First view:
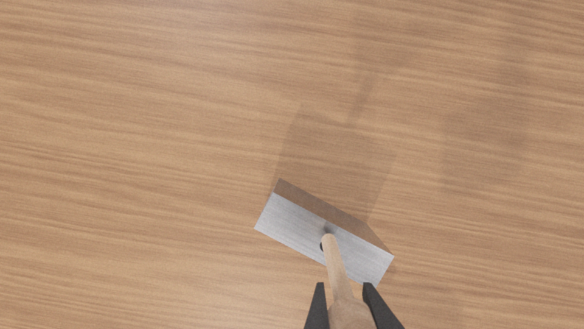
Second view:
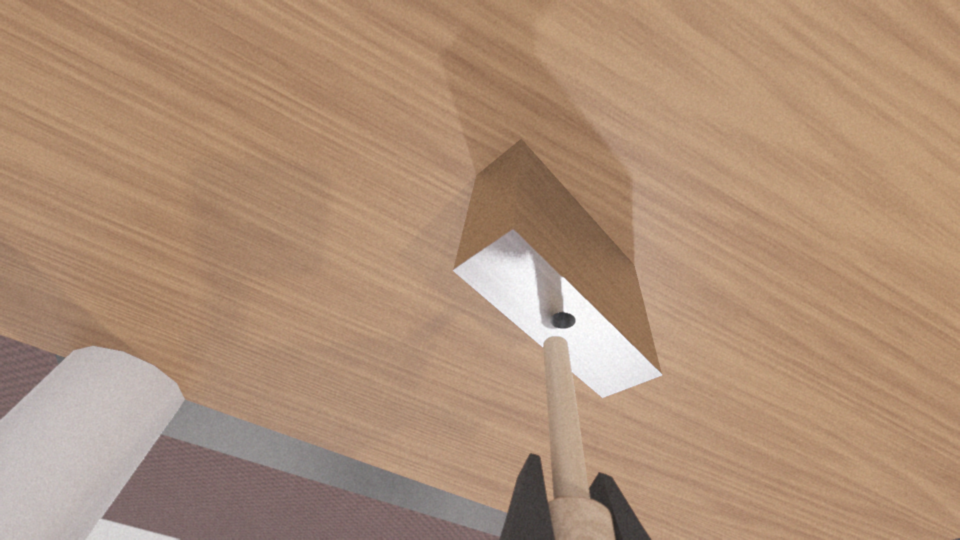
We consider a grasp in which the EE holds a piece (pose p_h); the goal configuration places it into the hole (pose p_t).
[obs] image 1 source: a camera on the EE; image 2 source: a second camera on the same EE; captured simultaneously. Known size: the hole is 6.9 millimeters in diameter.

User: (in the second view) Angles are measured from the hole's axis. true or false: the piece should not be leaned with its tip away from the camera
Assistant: true
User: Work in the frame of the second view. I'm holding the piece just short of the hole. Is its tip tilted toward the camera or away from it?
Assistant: Away from the camera.
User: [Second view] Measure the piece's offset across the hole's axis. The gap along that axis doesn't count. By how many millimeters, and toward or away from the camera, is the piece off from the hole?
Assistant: 4.1 mm away from the camera.
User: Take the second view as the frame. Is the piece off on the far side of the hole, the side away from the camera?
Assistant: Yes
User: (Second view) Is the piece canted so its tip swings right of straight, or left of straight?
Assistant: Left
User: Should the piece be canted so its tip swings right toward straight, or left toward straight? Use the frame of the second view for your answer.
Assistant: Right
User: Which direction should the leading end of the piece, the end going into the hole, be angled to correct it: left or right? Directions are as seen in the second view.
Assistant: right
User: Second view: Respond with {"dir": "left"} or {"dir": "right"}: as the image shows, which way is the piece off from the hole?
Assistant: {"dir": "left"}
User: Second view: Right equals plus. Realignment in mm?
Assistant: 2.3 mm
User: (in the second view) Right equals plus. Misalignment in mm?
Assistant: -2.3 mm
